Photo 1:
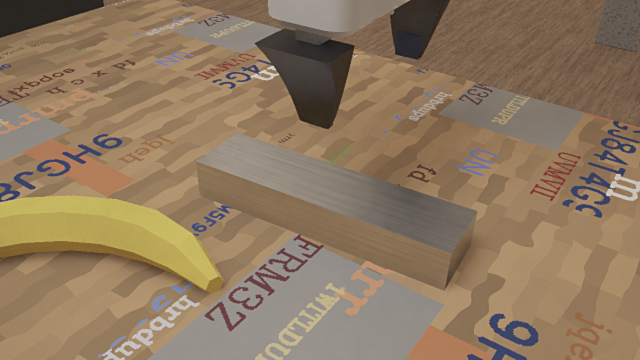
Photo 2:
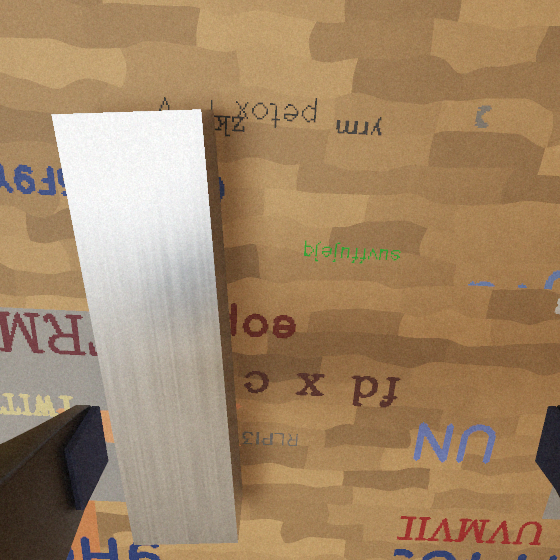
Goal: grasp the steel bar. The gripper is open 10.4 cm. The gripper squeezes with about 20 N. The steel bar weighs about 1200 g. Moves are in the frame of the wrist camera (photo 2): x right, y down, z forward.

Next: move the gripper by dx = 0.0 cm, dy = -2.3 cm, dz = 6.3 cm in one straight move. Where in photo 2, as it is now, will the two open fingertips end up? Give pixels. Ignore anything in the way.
(168, 315) and (445, 315)

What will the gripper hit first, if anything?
The steel bar
